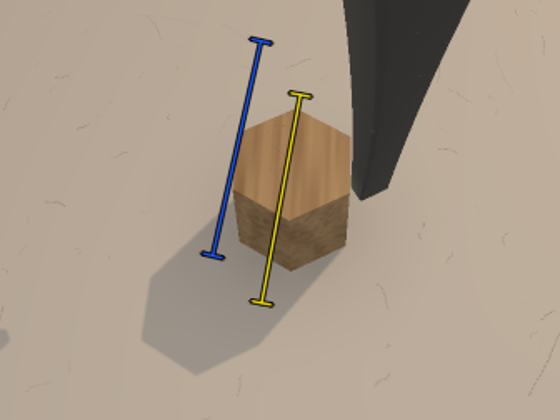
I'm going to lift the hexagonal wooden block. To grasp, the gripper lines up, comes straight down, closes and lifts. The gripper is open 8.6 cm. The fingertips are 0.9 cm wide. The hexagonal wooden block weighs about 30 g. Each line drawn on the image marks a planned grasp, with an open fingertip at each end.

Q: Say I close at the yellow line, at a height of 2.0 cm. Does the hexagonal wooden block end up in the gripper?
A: Yes.
